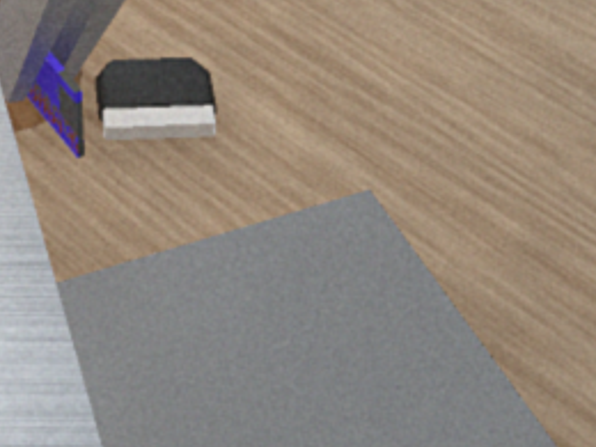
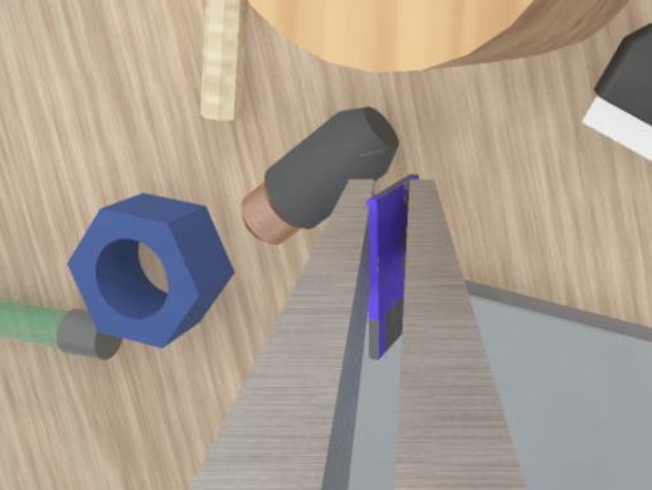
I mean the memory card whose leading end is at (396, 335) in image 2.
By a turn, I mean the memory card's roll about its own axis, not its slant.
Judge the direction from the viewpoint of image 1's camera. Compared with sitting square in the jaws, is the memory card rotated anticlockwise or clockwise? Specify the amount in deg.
19 deg anticlockwise
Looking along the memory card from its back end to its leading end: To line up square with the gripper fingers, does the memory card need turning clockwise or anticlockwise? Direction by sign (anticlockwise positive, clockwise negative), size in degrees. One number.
19
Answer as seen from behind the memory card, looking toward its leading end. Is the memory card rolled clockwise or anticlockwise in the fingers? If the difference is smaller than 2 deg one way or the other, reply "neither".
Clockwise
